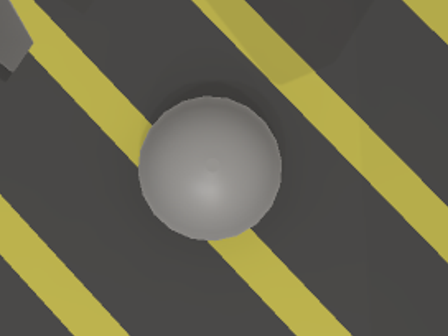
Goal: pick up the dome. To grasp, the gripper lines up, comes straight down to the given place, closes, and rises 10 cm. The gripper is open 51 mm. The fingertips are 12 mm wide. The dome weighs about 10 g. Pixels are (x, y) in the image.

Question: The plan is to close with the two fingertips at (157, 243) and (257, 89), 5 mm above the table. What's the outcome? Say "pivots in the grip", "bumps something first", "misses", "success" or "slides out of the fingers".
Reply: success
